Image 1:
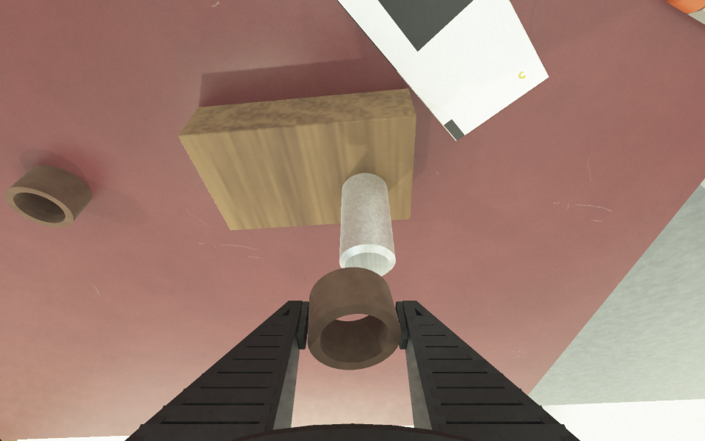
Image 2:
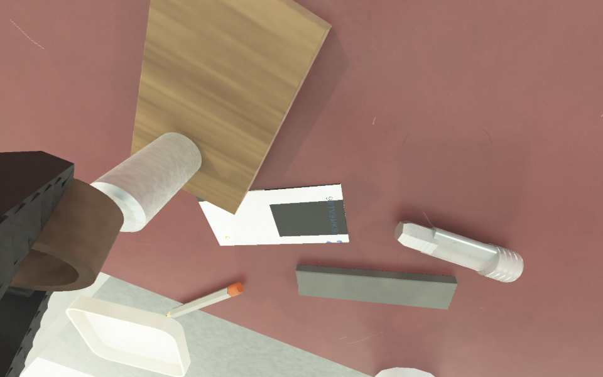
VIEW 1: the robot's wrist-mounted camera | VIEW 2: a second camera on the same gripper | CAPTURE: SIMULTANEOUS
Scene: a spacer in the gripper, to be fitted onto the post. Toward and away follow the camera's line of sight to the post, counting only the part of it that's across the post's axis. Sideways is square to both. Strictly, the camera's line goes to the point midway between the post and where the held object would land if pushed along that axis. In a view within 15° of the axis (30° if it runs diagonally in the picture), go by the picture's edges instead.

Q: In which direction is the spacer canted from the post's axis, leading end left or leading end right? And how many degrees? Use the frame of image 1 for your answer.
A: 5 deg left
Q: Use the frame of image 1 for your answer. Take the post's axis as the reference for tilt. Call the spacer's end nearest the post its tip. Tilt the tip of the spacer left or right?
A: Right
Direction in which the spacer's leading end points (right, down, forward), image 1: [-0.09, -0.49, 0.87]
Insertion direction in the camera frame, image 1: [0.00, -0.72, 0.69]
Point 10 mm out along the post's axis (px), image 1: (368, 290)
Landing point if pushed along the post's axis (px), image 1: (350, 277)
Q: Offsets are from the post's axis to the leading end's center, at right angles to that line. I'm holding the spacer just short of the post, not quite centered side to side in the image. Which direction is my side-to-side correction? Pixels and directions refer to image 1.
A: Rightward.
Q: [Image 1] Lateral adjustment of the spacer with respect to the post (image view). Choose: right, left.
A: Right
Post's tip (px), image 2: (111, 212)
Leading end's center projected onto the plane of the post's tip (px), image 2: (91, 188)
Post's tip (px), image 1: (367, 266)
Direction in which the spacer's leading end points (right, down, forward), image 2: [-0.04, -0.74, 0.67]
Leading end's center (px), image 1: (350, 299)
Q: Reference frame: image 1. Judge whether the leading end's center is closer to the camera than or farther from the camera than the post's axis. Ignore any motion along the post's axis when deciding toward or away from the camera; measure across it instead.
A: Farther
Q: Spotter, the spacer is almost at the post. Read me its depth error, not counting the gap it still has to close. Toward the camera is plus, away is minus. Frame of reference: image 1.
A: -7 mm
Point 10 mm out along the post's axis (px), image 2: (85, 233)
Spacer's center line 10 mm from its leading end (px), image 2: (43, 237)
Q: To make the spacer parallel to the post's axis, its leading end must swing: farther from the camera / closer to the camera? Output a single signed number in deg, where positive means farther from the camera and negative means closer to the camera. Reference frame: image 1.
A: -17
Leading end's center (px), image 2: (64, 206)
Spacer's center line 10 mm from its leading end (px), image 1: (352, 320)
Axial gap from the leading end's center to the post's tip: 9 mm
